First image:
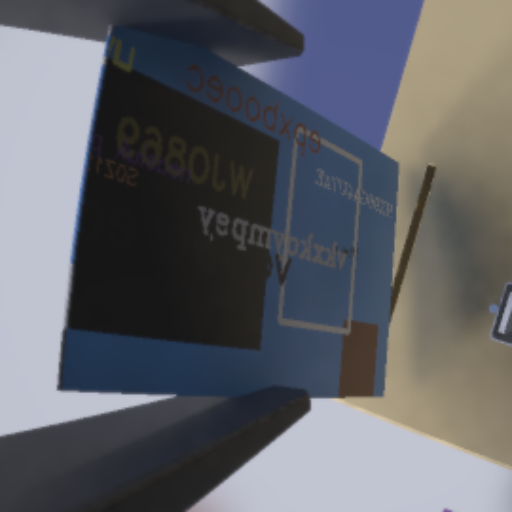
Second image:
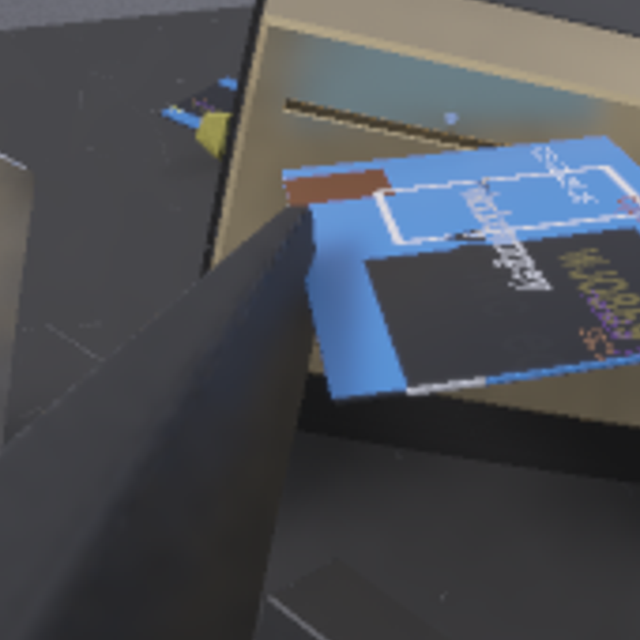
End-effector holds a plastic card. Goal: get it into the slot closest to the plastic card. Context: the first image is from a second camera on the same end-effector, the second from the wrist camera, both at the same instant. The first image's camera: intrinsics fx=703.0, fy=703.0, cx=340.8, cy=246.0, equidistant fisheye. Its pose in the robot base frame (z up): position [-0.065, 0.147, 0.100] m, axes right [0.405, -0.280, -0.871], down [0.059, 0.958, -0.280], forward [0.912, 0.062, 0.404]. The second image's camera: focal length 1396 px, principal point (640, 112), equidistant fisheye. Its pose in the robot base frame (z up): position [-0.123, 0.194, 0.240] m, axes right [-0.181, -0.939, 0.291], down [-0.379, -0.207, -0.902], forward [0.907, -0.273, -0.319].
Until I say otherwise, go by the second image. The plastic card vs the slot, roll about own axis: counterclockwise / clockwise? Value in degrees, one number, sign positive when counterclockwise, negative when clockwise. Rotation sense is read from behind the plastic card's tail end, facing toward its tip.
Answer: +17

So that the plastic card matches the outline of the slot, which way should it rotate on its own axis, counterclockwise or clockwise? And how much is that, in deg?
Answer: 17 degrees clockwise

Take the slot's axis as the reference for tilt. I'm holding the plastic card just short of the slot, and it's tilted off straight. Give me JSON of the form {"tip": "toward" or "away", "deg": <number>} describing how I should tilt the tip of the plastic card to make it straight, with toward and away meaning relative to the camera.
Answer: {"tip": "toward", "deg": 8}

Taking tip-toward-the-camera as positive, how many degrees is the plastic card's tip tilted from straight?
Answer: -8 degrees

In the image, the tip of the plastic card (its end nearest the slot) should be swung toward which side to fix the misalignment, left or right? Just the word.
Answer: right

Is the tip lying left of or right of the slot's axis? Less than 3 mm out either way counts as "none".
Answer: none
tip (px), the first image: (390, 277)
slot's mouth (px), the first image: (399, 277)
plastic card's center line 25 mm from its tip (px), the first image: (331, 259)
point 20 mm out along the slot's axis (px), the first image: (368, 275)
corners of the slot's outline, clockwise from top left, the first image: (428, 167), (435, 169), (370, 385), (364, 382)
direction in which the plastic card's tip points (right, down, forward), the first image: [0.52, 0.18, 0.83]
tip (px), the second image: (446, 155)
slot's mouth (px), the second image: (445, 138)
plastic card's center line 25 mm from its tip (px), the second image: (475, 200)
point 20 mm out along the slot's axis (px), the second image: (452, 190)
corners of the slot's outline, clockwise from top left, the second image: (290, 101), (598, 166), (595, 175), (288, 110)
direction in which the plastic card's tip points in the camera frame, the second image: [-0.30, -0.24, 0.92]
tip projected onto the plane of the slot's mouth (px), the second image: (444, 139)
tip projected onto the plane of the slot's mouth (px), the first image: (400, 278)

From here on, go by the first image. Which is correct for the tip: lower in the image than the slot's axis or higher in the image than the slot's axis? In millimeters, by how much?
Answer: 0.2 mm lower
